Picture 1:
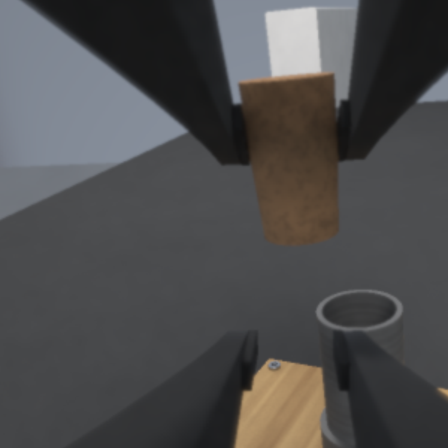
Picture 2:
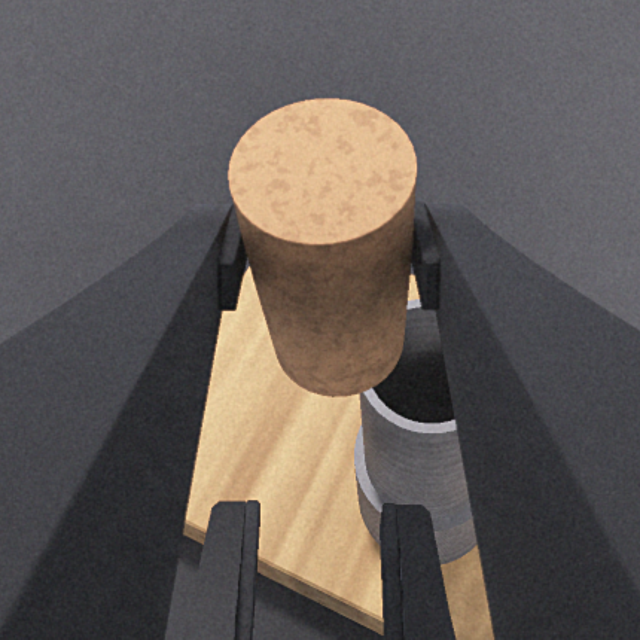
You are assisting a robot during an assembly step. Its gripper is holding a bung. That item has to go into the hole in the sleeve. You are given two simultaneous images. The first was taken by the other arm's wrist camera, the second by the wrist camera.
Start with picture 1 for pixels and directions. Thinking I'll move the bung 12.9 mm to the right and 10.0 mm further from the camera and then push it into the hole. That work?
Not yet. Swing the bung's top 2 deg nearer to the camera, pivoting on its bottom. Then make that move, and guide it straight in.
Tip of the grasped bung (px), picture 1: (301, 232)
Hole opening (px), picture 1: (359, 309)
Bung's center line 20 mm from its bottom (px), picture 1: (293, 149)
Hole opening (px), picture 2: (429, 362)
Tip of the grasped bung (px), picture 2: (338, 336)
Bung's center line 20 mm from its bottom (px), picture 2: (330, 249)
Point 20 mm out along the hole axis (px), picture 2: (430, 298)
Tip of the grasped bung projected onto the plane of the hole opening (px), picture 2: (347, 421)
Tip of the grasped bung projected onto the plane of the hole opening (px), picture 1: (311, 331)
